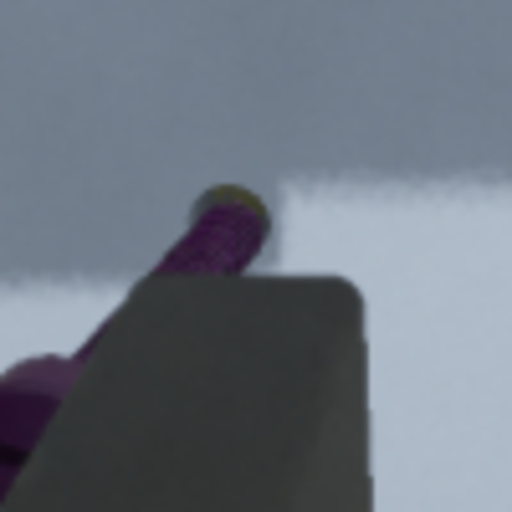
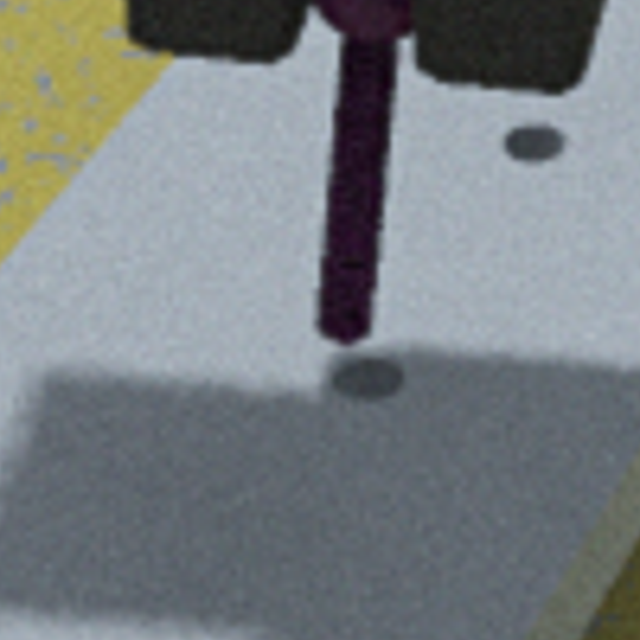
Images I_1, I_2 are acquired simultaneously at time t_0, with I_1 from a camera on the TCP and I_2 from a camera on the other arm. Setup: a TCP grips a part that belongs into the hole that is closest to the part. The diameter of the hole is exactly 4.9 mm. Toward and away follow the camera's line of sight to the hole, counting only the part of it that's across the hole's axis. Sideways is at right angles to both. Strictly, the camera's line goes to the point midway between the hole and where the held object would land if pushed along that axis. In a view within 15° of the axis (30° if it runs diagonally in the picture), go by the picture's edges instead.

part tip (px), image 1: (232,232)
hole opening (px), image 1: (229,223)
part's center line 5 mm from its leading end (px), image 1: (205,262)
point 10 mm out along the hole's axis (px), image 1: (200,287)
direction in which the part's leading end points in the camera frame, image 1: [0.10, -0.22, 0.97]
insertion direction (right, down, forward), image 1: [-0.03, -0.25, 0.97]
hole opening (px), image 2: (369,379)
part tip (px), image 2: (343,327)
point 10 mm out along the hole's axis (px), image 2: (361,265)
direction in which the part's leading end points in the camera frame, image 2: [-0.16, 0.76, 0.63]
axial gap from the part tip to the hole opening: 6 mm
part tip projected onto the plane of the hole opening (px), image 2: (348,392)
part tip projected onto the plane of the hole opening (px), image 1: (247,197)
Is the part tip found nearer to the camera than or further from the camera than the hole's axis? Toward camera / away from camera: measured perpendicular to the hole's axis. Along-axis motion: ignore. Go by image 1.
nearer
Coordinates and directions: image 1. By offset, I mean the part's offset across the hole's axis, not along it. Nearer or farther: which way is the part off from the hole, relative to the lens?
Nearer
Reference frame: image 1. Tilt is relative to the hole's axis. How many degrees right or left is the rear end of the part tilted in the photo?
8° left.
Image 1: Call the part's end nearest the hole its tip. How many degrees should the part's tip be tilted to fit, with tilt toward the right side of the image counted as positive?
-8°
